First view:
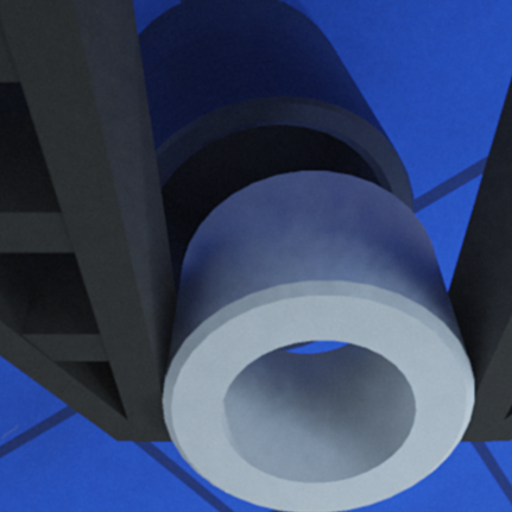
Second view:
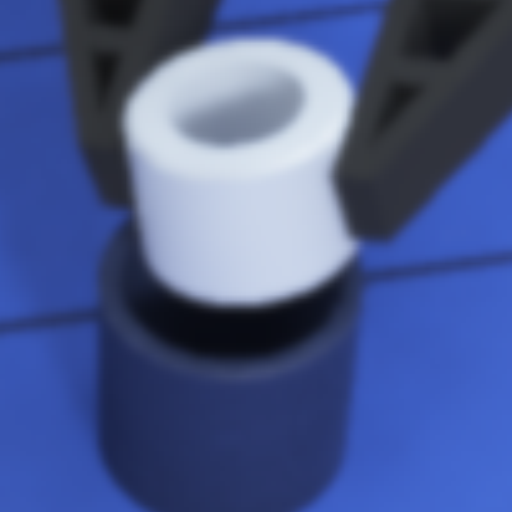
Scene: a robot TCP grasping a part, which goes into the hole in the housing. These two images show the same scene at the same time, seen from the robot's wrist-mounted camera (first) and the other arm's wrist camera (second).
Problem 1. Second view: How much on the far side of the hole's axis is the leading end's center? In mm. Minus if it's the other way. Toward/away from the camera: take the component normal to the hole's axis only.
-1
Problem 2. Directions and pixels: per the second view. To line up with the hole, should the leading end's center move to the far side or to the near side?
far side
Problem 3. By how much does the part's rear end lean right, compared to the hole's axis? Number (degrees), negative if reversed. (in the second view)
-8
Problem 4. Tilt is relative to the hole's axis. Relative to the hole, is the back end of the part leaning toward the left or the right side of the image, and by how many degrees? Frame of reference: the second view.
Toward the left side, 8 degrees
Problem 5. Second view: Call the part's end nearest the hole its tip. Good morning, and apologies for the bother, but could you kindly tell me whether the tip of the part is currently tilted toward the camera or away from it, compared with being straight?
Toward
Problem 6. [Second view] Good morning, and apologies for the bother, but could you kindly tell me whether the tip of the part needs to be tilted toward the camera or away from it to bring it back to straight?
Away
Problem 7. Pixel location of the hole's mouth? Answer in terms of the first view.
(270, 245)
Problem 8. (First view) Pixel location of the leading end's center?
(308, 290)
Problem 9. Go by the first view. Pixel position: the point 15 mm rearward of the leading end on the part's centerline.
(317, 403)
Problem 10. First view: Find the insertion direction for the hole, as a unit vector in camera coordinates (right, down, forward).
[-0.17, -0.69, 0.70]
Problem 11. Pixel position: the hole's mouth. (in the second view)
(230, 274)
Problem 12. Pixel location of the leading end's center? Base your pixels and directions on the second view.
(252, 231)
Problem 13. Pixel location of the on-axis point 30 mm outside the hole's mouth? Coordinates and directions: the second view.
(242, 65)
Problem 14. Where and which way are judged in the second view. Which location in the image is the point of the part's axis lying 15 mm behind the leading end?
(237, 115)
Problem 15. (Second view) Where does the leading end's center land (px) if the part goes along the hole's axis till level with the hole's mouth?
(249, 280)
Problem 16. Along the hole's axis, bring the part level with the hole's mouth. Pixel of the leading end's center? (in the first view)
(292, 243)
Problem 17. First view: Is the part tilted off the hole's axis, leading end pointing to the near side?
no
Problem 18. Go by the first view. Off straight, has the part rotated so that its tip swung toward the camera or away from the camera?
Away from the camera
